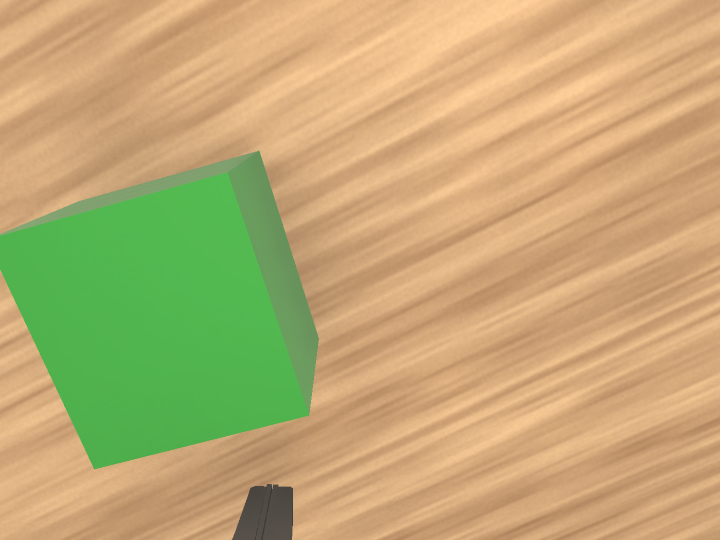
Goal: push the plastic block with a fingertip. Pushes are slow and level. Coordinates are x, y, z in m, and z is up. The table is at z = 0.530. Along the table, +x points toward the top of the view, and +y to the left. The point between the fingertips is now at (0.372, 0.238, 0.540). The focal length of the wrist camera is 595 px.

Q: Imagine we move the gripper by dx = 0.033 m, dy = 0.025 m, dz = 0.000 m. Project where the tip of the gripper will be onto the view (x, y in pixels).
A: (134, 353)

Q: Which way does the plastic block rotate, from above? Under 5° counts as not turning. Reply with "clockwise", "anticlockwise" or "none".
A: clockwise

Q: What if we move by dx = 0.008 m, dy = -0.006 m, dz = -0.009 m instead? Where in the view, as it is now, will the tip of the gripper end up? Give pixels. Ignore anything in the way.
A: (302, 437)

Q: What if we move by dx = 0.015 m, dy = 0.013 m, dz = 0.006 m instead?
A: (197, 452)

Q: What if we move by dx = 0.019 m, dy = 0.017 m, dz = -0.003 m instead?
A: (184, 408)
